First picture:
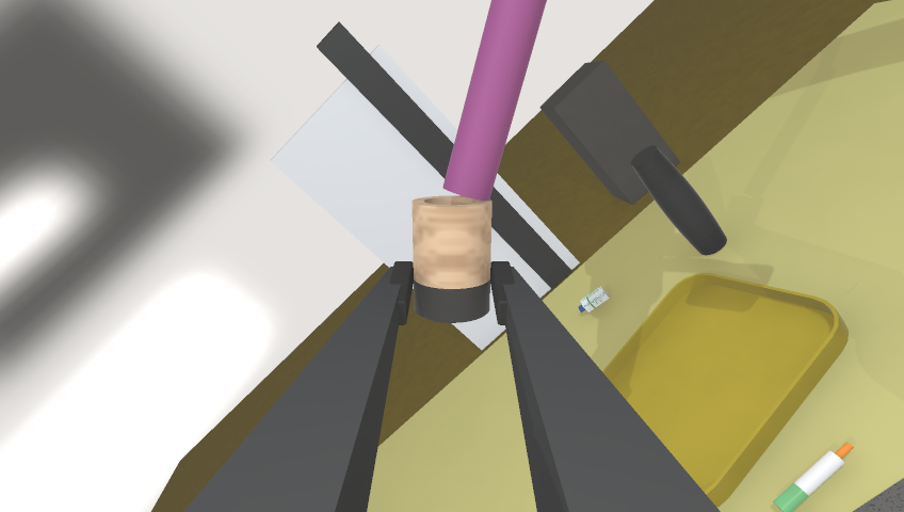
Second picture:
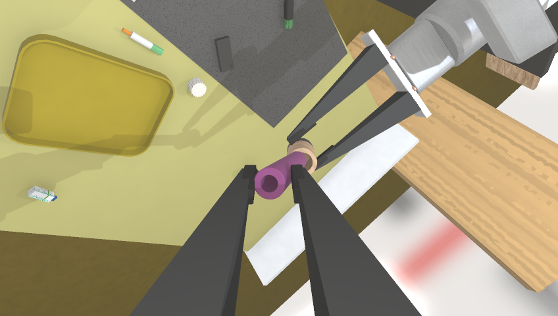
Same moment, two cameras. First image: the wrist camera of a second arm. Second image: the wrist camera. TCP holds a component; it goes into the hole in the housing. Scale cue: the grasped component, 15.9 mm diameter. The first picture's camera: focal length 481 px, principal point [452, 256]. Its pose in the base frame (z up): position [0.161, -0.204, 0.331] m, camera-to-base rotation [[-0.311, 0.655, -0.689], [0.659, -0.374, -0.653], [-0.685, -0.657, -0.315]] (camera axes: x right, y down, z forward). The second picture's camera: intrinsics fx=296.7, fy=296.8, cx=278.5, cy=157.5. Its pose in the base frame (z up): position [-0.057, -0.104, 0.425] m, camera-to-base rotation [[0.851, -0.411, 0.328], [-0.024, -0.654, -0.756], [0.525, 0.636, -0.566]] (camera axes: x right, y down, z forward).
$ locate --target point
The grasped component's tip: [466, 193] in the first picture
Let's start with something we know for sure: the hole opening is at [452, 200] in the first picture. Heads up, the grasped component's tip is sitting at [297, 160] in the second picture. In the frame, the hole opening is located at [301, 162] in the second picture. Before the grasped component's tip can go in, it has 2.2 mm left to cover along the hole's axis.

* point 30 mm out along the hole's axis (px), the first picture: [452, 104]
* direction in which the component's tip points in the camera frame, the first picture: [-0.26, 0.93, 0.26]
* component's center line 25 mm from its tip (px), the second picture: [293, 163]
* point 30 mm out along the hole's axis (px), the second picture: [303, 175]
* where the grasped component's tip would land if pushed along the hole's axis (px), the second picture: [297, 159]
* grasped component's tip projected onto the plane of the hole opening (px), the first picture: [466, 200]

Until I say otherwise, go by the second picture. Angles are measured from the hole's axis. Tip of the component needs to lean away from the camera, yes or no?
No

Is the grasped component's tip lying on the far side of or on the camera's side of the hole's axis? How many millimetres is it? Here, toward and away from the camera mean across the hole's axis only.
3.1 mm to the camera's side

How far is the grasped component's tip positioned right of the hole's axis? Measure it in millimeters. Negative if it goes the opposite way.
-3.8

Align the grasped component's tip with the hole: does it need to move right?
yes

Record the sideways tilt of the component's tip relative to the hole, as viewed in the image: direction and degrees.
Right, 7.2°

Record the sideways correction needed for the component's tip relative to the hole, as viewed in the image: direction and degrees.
Left, 7.2°
